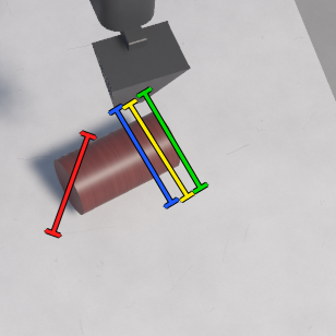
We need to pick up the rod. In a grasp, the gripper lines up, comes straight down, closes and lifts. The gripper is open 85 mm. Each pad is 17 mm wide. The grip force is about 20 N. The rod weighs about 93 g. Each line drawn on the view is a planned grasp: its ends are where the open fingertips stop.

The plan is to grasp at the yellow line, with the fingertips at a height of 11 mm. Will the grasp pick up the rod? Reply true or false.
true
